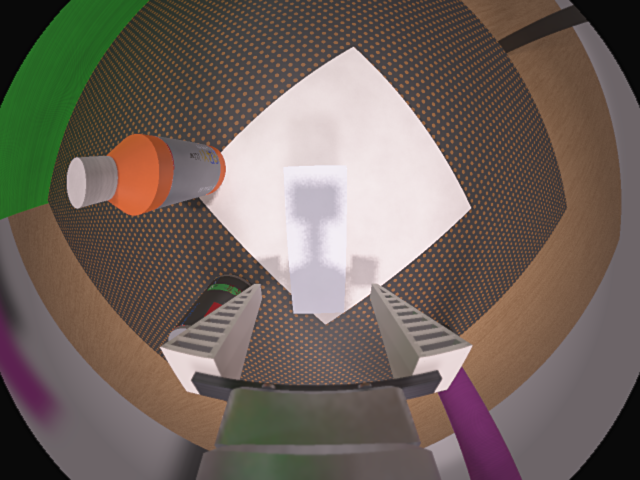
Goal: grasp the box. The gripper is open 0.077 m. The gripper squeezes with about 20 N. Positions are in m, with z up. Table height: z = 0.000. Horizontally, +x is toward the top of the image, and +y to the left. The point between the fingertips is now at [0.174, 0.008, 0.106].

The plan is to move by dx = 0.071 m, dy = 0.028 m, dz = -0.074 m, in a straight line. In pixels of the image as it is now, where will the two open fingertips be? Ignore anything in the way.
[245, 183] and [326, 181]

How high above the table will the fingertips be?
0.032 m

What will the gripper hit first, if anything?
The box
